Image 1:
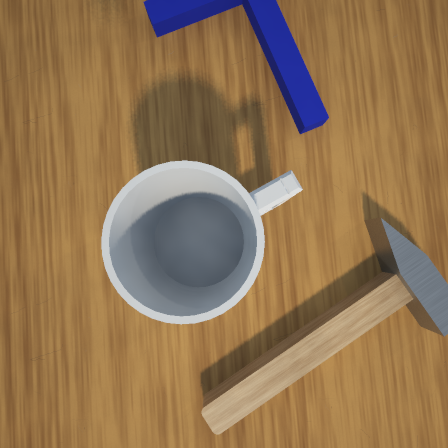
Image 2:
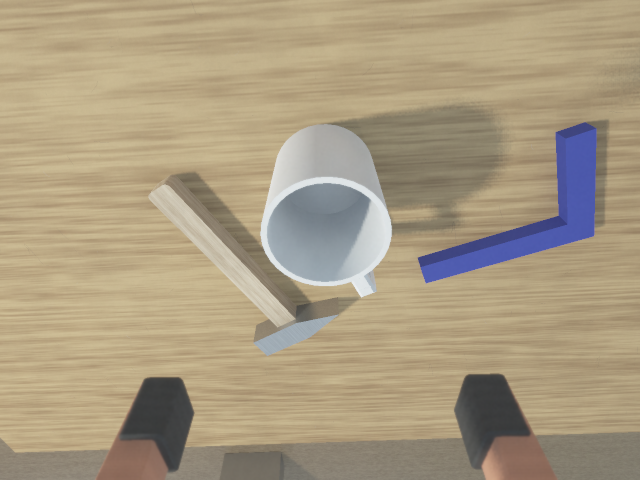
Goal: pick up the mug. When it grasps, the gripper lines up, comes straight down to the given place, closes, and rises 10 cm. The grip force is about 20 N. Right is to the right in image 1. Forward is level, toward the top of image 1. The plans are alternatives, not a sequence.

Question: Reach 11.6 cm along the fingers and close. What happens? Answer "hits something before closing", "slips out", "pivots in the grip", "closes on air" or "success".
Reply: closes on air

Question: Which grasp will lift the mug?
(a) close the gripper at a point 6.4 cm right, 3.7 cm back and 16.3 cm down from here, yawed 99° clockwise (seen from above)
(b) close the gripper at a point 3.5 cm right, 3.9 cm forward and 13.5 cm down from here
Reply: (b)

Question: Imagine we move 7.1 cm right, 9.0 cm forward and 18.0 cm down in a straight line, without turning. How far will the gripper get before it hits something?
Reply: About 14.8 cm

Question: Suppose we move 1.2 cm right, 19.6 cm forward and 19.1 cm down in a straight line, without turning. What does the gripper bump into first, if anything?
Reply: Nothing

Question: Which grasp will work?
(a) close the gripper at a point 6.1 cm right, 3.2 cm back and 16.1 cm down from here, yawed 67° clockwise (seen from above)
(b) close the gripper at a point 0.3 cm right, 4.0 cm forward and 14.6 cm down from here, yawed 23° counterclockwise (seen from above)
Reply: (b)

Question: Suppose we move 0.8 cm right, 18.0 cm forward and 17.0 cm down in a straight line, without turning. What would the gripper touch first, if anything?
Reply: Nothing

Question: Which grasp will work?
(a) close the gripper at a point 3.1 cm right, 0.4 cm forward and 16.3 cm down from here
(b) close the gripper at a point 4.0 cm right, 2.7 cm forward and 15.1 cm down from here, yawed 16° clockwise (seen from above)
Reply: (b)

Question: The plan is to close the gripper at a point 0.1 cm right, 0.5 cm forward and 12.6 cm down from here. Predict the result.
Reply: It slips out as the fingers close.

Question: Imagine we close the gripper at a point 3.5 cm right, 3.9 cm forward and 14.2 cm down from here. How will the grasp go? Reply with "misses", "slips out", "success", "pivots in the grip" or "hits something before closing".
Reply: success

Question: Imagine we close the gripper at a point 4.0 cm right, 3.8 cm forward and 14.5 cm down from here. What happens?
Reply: It's held firmly, and lifts cleanly.

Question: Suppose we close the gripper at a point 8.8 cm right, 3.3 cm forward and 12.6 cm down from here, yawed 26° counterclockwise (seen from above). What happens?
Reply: The fingers miss it, and close on air.

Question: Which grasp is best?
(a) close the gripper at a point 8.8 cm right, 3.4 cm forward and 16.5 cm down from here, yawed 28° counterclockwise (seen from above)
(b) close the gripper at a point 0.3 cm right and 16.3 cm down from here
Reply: (a)
